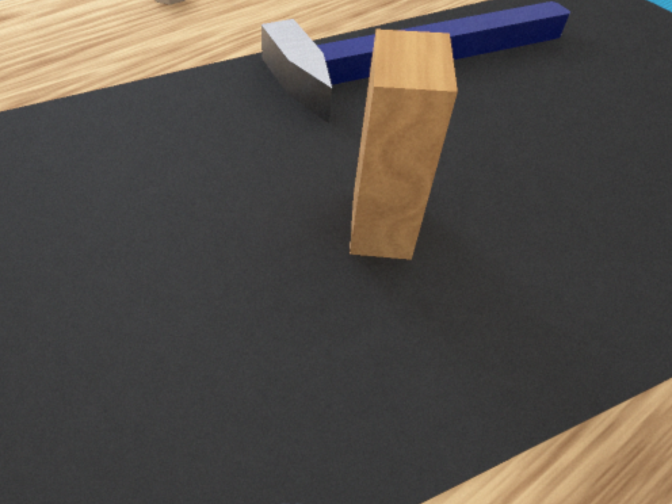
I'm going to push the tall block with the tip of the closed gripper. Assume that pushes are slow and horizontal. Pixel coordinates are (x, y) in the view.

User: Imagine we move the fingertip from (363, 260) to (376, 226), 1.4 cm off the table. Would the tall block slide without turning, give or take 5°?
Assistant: Yes
